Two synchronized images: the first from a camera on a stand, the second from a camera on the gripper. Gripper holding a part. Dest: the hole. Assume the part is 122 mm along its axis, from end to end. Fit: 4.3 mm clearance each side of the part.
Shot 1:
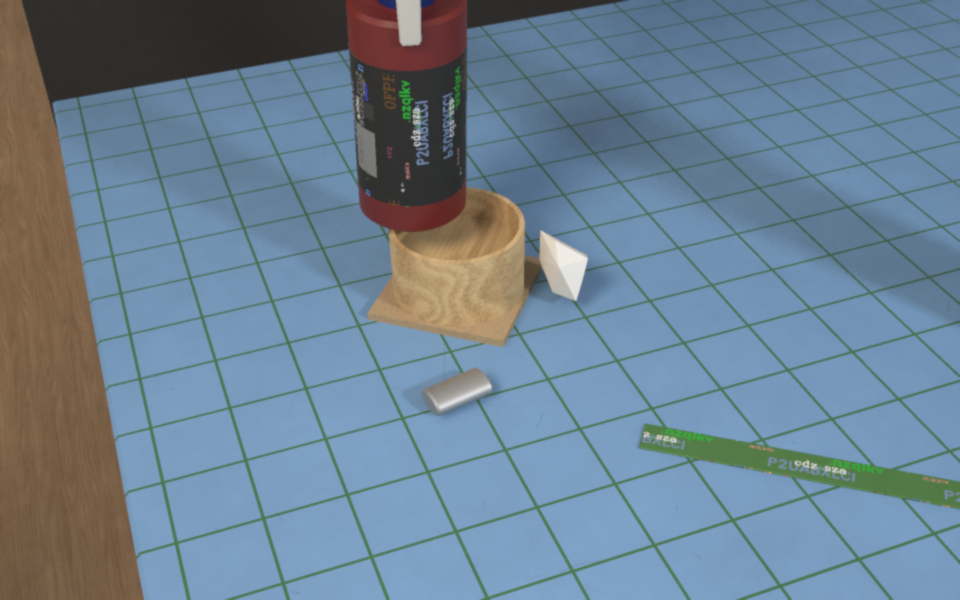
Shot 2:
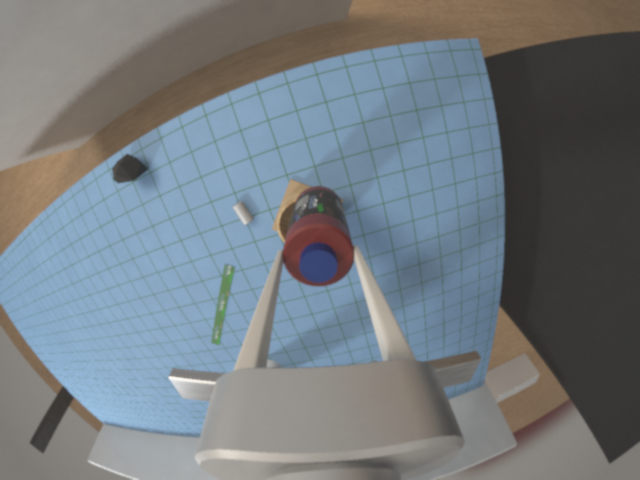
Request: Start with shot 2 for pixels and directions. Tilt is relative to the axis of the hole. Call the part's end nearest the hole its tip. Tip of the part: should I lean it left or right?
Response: Left.

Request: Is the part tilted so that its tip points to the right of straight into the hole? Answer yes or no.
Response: yes

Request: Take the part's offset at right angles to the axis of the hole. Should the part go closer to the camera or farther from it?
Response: Farther

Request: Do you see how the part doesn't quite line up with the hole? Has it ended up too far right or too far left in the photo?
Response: It's ended up too far right.

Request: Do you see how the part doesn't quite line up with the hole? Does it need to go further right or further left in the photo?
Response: It needs to go further left.

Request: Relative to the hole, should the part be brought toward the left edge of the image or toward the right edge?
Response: It should be brought toward the left edge.
